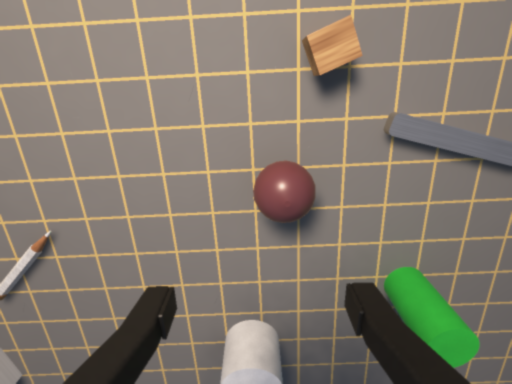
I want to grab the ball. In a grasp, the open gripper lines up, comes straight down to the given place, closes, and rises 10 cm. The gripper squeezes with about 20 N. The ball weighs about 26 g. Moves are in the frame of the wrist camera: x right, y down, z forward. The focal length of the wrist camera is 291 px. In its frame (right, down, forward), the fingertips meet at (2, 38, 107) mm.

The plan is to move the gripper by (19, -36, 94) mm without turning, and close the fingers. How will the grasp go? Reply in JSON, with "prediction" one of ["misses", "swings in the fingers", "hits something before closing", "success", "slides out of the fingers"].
{"prediction": "success"}

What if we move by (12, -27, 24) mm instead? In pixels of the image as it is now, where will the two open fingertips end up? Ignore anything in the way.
(217, 218) and (356, 215)

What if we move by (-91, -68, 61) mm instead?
(46, 141) and (153, 139)

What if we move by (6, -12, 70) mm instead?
(217, 235) and (319, 233)

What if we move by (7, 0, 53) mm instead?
(215, 262) and (328, 260)

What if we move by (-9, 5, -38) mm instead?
(91, 375) and (354, 370)

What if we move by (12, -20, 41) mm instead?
(221, 228) and (343, 226)

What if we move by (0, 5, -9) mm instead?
(168, 322) and (353, 319)

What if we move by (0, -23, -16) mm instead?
(161, 240) and (360, 237)
